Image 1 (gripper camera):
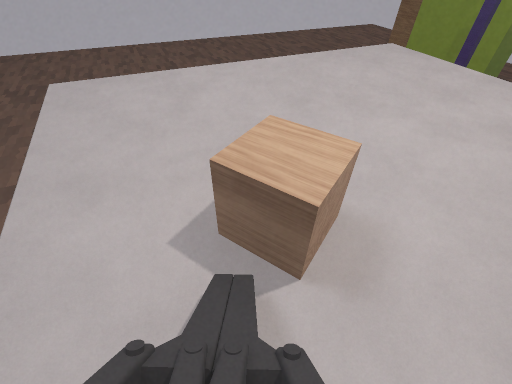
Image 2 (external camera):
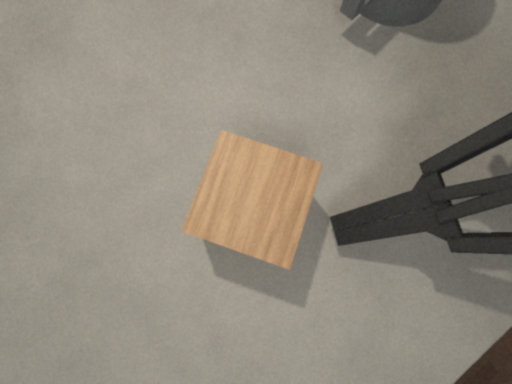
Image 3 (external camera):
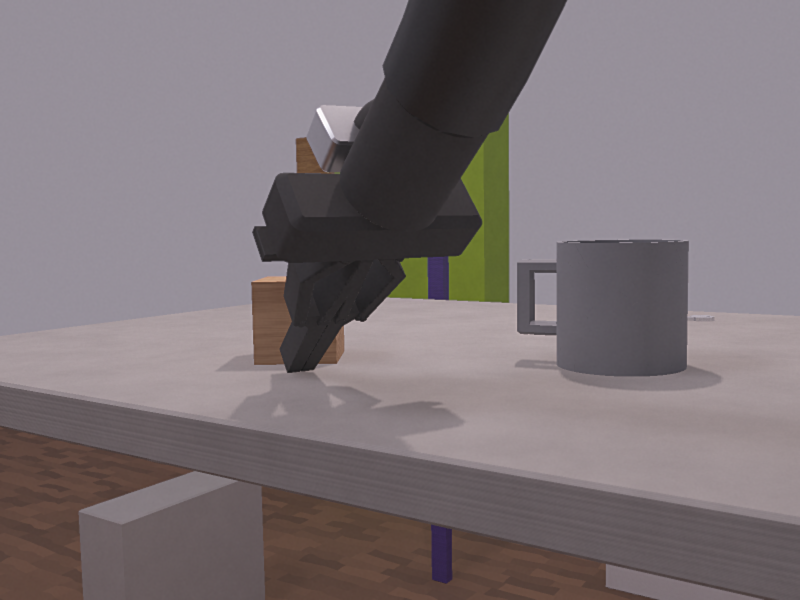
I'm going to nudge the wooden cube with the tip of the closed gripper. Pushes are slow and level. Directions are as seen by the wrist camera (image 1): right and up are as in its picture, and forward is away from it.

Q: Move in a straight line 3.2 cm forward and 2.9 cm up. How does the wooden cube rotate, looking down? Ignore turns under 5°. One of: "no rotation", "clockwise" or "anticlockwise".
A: clockwise

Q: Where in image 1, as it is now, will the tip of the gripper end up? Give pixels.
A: (238, 225)

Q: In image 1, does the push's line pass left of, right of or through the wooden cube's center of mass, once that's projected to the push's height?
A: Left of it

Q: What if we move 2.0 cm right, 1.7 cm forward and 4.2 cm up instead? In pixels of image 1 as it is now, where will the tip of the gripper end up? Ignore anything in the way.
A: (272, 206)

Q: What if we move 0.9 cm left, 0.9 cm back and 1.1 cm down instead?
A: (211, 325)
